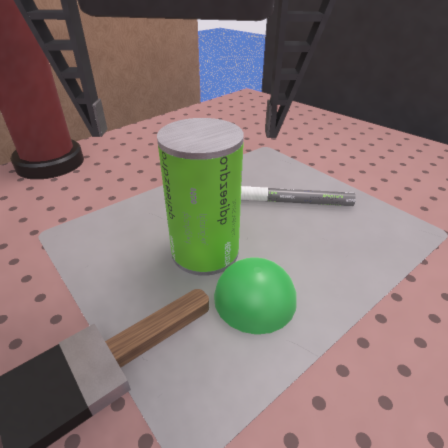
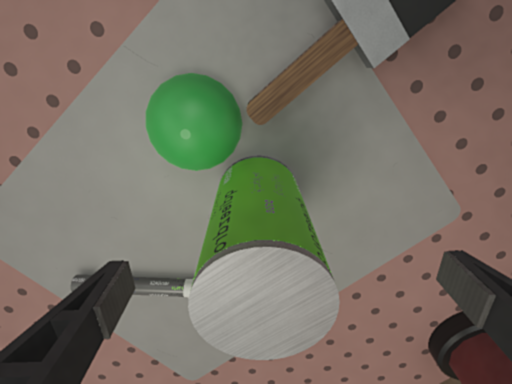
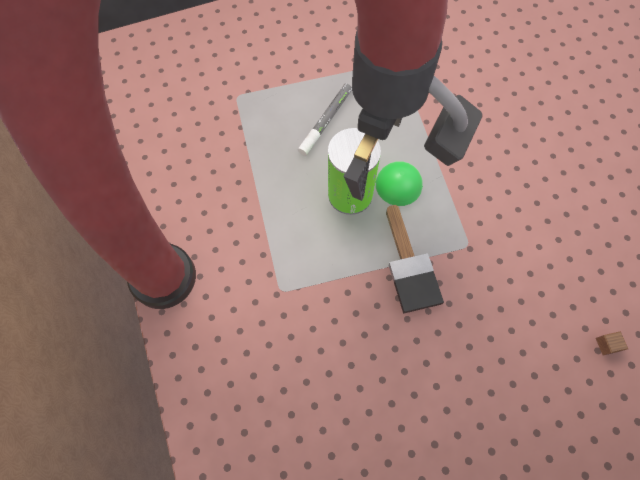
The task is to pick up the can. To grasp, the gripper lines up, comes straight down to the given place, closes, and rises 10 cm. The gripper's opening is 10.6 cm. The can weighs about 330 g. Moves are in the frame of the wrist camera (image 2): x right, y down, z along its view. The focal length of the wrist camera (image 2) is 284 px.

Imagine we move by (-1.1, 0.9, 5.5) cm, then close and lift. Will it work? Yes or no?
Yes

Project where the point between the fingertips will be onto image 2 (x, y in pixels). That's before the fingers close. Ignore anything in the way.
(254, 259)

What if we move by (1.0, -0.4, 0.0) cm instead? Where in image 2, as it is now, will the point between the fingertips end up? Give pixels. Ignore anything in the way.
(315, 258)

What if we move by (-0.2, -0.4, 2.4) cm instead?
(276, 245)

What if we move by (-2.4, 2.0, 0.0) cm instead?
(217, 327)

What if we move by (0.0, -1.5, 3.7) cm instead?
(277, 217)

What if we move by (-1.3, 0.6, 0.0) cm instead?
(248, 288)

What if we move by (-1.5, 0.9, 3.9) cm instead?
(246, 265)

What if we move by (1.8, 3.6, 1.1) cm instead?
(328, 353)

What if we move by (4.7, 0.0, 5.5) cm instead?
(361, 241)
